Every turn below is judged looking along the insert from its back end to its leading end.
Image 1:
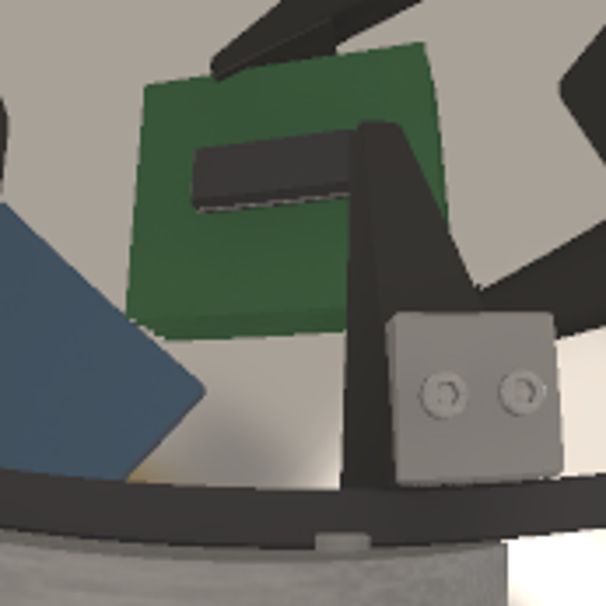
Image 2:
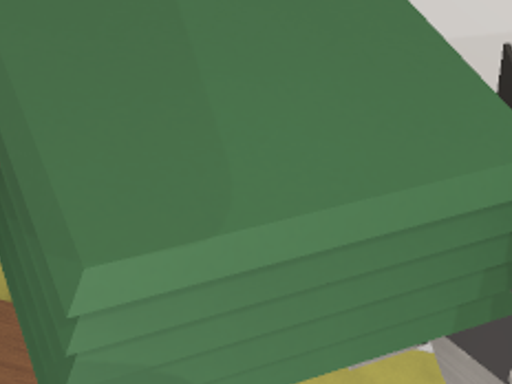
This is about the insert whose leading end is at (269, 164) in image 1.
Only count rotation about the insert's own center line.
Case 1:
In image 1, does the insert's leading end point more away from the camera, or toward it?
toward

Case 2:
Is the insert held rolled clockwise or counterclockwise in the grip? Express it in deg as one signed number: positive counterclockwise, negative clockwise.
23

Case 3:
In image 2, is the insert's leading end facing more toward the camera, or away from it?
away

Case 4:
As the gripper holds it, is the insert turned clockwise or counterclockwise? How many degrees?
counterclockwise, 23°
